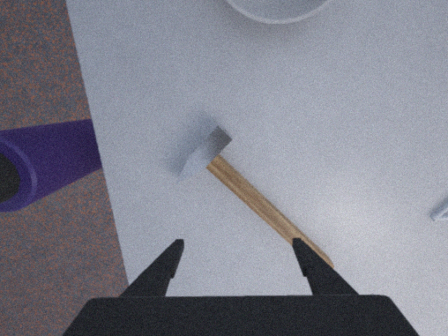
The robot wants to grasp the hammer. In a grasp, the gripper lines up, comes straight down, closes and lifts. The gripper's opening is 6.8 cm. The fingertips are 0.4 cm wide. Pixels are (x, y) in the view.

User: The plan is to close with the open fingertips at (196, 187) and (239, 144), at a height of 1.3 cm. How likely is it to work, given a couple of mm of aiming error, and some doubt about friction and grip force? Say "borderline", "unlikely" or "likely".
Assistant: borderline
